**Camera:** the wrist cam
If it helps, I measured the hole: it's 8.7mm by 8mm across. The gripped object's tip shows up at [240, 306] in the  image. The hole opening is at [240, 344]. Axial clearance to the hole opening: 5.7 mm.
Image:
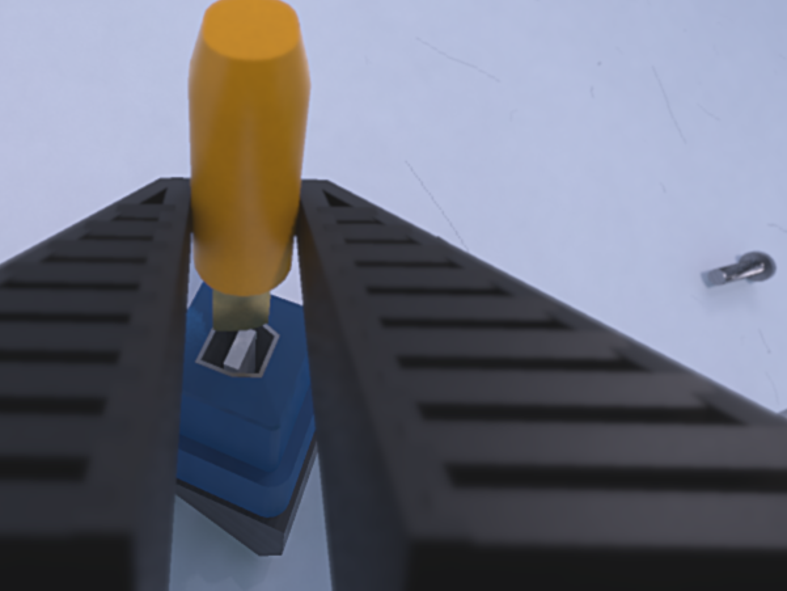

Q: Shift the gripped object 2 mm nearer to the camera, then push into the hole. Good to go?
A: No. Twist the gripped object 23 deg clockwise, as seen from its rear end. Then make that move, and slide it straight in.

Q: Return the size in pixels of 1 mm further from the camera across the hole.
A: 6.5

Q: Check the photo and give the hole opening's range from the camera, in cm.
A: 11.0 cm

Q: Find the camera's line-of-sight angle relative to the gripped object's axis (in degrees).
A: 35 deg

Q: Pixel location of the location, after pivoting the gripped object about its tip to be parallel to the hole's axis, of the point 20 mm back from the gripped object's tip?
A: [240, 210]

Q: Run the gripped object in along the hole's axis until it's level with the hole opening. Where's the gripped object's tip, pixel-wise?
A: [240, 329]
